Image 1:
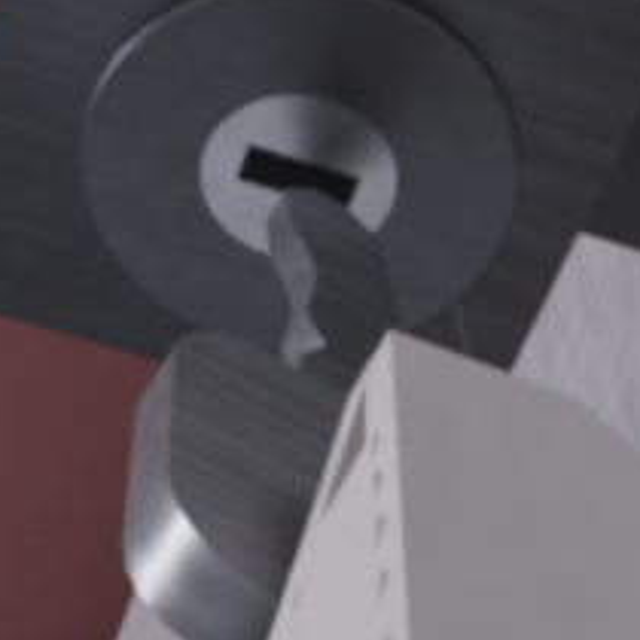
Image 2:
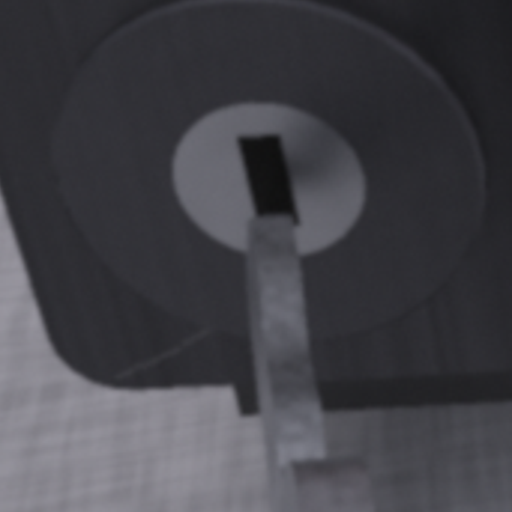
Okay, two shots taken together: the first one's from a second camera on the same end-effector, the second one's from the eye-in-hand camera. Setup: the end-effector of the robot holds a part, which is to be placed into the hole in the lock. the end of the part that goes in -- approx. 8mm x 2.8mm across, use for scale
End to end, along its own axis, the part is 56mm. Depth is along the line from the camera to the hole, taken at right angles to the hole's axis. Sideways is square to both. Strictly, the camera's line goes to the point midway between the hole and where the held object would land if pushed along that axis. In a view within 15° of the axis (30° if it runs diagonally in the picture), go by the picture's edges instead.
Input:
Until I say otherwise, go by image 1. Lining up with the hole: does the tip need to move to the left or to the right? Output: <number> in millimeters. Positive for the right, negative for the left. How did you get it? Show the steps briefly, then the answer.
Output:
Tip at [319, 214], hole at [298, 178]
Gap along the axis ≈ 3.9 mm
Pushed straight in, it lands at [322, 183]
Its miss has a component of 24.8 px to the right
Scale that way ≈ 13.98 px/mm
Offset = 24.8 / 13.98 = 1.8 mm
So: -1.8
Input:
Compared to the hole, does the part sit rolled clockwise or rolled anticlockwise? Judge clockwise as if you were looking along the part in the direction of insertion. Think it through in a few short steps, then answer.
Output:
Across its tip, its midline runs from [305, 206] to [334, 222]
Matched to the hole, that would run from [303, 209] to [336, 219]
So it's rolled about 13° clockwise
So: Clockwise
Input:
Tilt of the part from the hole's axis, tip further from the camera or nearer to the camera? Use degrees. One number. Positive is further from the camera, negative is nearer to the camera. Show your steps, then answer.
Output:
Tip at [319, 214]
20 mm back along its center line: [336, 335]
If it were straight, that would be at [300, 406]
The difference has a component of 67.2 px nearer to the camera
At about 13.22 px/mm, that's 67.2 / 13.22 = 5.1 mm
Its back end leans asin(5.1 / 20) = 15° that way, so its tip points further from the camera
So: 15
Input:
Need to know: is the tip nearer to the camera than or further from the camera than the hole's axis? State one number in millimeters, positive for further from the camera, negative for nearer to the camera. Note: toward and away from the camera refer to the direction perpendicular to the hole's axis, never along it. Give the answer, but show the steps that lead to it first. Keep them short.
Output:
Image 1: tip at [319, 214], hole at [298, 178]
Image 2: tip at [266, 232], hole at [269, 181]
Let g be the gap along the axis, d the offset away from image 1's camera, and s the offset to the right in image 1
s ≈ 1.8 mm
In image 1 it looks 2.3 mm out along the axis: 0.56 g + 0.83 d - 0.01 s = 2.3
In image 2 it looks 1.0 mm across the axis (right is positive): -0.79 d + 0.62 s = 1.0
Solving: g = 3.9 mm, d = 0.1 mm
So: 0.1
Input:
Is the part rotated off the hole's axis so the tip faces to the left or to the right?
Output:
Left
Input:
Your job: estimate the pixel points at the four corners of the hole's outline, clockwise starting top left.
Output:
[248, 142], [362, 178], [347, 213], [235, 178]
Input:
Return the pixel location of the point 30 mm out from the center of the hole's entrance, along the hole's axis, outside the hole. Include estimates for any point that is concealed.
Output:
[262, 473]
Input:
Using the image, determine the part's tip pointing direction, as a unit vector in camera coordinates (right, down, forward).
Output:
[-0.07, -0.21, 0.97]
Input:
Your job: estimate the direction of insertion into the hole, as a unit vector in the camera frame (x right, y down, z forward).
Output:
[0.04, -0.45, 0.89]
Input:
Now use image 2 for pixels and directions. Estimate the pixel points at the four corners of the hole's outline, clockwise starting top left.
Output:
[235, 135], [280, 133], [301, 226], [258, 228]
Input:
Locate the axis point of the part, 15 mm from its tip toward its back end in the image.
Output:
[284, 368]
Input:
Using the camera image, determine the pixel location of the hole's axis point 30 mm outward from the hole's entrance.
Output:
[171, 478]
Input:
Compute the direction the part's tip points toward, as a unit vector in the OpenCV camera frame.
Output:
[-0.26, -0.50, 0.83]
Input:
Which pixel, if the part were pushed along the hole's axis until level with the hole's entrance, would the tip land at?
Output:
[276, 200]
